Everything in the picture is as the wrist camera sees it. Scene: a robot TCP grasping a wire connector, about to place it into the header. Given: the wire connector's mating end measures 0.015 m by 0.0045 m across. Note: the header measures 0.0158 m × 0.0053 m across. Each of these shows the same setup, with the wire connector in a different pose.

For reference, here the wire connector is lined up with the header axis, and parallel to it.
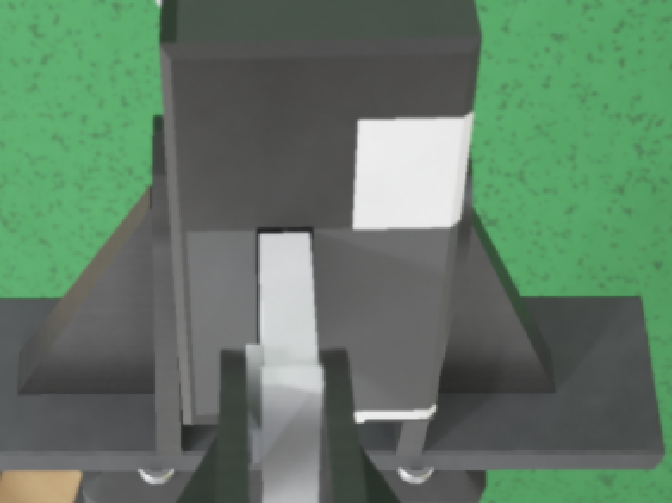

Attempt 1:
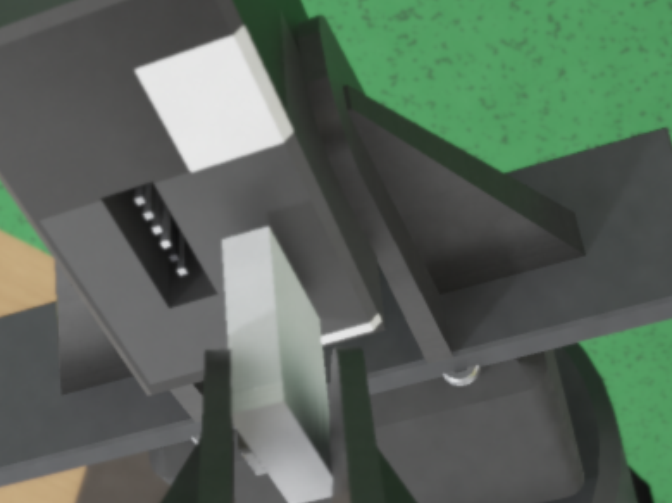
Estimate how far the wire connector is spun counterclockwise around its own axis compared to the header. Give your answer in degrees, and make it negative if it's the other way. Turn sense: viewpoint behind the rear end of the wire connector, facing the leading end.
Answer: -1
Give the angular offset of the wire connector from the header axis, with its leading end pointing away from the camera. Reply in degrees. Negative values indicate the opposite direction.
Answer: -6
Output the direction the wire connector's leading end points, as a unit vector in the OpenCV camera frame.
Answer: [-0.04, -0.82, 0.57]
